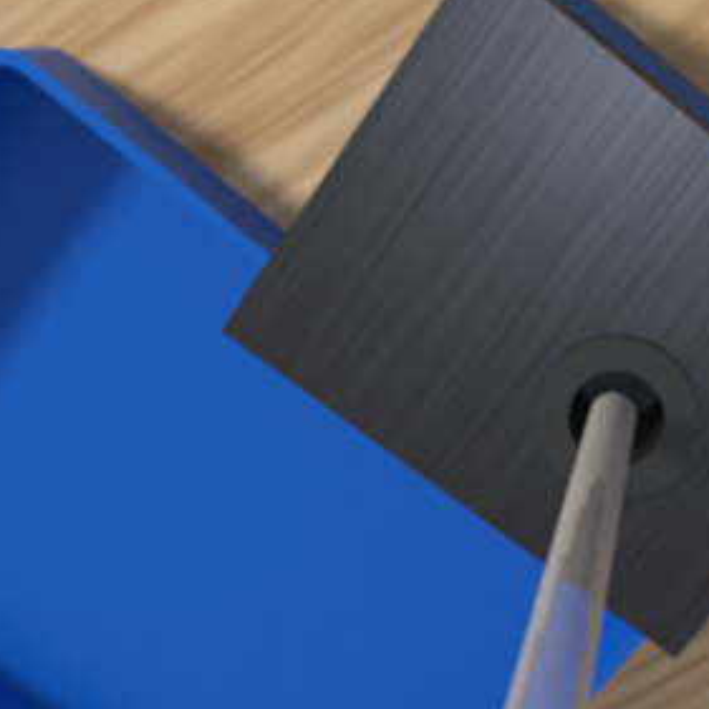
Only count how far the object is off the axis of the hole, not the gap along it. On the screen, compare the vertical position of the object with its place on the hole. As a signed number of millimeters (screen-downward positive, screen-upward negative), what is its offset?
-1.7 mm
